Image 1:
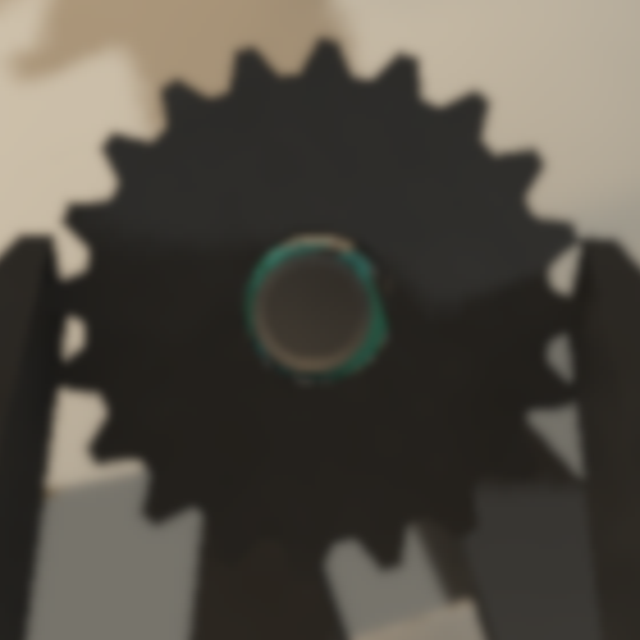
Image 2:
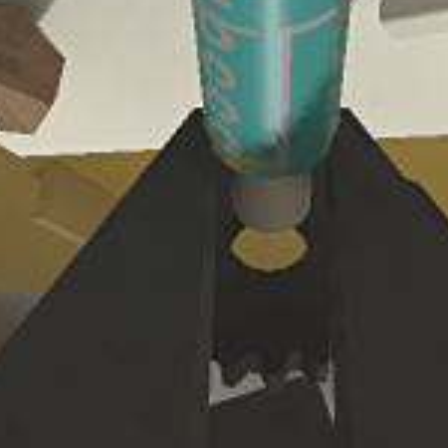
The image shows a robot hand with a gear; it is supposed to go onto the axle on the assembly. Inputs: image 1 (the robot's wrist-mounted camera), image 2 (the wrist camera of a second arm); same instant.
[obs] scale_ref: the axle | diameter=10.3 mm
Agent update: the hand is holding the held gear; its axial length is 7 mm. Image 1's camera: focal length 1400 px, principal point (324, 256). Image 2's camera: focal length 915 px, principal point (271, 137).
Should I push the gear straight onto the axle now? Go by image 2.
Yes. It's lined up and straight, so guide it straight on.
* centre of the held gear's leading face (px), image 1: (317, 308)
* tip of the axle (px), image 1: (312, 311)
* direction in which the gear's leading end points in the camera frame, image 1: [-0.01, 0.07, 1.00]
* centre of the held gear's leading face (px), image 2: (269, 232)
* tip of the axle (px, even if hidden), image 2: (271, 201)
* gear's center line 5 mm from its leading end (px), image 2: (269, 248)
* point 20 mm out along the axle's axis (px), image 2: (271, 266)
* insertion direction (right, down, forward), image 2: [0.00, -0.55, -0.84]
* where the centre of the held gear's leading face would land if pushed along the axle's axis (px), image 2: (268, 203)
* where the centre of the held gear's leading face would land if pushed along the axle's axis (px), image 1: (317, 312)
